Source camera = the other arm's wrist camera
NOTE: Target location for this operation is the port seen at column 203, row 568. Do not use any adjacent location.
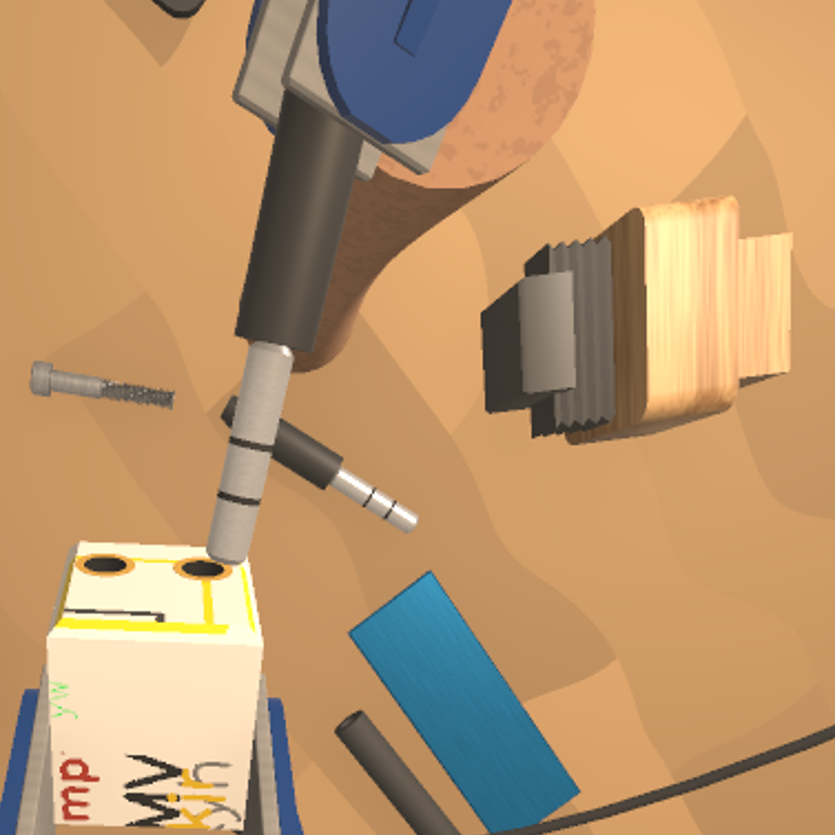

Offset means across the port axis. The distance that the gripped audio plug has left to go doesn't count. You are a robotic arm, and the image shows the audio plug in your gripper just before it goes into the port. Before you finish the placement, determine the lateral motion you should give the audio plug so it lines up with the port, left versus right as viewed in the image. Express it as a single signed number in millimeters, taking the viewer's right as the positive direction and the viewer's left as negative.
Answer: -3 mm
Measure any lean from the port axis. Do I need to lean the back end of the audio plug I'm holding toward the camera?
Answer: Yes.
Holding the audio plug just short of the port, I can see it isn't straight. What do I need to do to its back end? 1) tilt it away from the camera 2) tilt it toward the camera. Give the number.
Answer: 2
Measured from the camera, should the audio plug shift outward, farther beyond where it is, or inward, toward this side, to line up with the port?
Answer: Outward
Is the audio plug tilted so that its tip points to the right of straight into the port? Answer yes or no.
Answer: no
